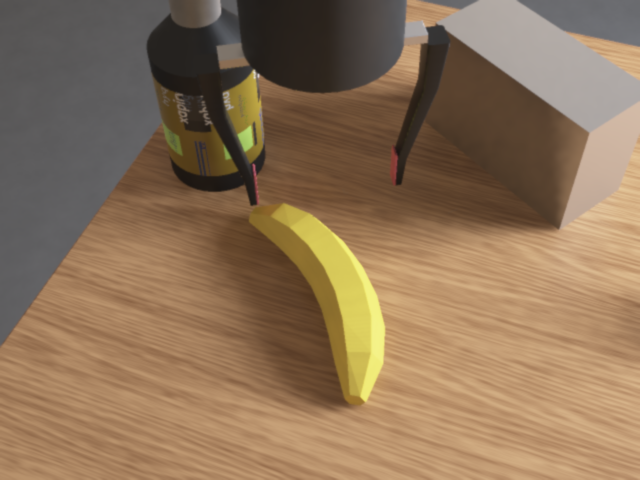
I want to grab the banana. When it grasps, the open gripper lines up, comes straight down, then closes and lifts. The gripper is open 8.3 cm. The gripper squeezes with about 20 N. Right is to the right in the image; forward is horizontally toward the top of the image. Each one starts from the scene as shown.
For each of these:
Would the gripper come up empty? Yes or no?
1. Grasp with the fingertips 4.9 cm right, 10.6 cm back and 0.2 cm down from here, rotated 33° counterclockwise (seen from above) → Yes
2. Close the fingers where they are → Yes
